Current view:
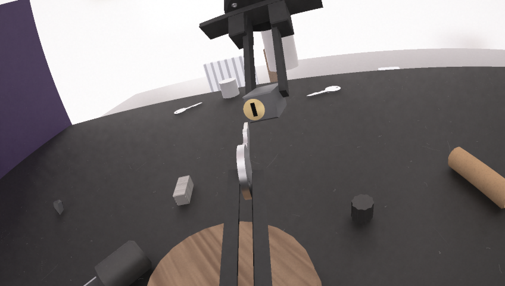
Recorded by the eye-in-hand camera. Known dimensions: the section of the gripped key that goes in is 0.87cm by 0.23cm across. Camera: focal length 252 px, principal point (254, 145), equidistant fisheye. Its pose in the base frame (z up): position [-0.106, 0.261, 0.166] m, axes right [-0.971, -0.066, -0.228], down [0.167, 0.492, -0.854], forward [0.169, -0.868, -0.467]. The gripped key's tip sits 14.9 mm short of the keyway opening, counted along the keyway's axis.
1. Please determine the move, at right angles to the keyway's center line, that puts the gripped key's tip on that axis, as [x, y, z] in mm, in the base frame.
[-2.0, -0.4, 5.1]

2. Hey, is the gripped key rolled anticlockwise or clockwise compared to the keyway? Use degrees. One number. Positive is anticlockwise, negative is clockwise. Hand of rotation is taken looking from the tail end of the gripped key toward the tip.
-7

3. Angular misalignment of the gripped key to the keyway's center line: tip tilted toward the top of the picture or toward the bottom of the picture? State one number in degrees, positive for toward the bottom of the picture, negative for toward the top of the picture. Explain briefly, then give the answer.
Tip at (246, 124)
50 mm back along its center line: (245, 177)
If it were straight, that would be at (213, 159)
The difference has a component of 16.7 px toward the bottom of the picture
At about 1.98 px/mm, that's 16.7 / 1.98 = 8.4 mm
Its tail end leans asin(8.4 / 50) = 10° that way, so its tip points toward the top of the picture
So: -10

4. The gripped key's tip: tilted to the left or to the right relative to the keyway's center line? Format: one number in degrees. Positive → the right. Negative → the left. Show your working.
Tip at (246, 124)
50 mm back along its center line: (245, 177)
If it were straight, that would be at (213, 159)
The difference has a component of 29.6 px to the right
At about 2.13 px/mm, that's 29.6 / 2.13 = 13.9 mm
Its tail end leans asin(13.9 / 50) = 16° that way, so its tip points to the left
So: -16

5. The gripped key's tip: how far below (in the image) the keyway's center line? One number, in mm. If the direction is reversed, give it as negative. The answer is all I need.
5.4

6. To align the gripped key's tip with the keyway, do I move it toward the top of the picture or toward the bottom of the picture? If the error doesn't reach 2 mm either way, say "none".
up

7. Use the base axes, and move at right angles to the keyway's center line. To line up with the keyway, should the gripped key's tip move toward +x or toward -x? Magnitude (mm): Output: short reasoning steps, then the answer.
Move to the right ≈ 0.8 mm, along [-0.96, 0.19, -0.20]
Move toward the bottom of the picture ≈ -5.4 mm, along [0.22, 0.11, -0.97]
x: 0.8 × -0.96 + -5.4 × 0.22 = -2.0 mm
So: -x, 2.0 mm

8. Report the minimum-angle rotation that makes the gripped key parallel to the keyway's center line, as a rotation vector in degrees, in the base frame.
[13, 0, -14]

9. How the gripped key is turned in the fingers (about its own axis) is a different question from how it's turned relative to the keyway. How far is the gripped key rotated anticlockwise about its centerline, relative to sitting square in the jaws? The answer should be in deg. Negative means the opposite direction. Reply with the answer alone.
11

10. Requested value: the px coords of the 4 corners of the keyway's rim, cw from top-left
(249, 103), (254, 102), (257, 115), (253, 116)

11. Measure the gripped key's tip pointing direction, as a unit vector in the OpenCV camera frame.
[-0.02, -0.55, 0.84]

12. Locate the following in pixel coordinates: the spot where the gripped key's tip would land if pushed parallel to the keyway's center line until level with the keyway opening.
(252, 117)
